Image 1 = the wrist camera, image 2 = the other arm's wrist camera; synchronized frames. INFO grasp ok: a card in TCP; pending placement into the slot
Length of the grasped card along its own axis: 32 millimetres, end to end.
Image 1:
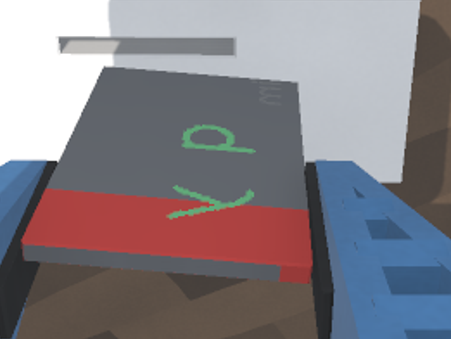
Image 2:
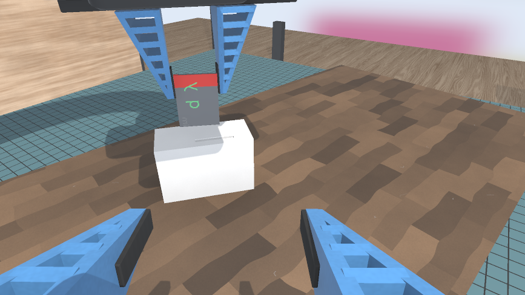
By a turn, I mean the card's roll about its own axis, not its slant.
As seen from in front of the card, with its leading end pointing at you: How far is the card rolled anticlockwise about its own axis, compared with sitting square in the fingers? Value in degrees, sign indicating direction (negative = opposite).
5
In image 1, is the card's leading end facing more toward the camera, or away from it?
Away
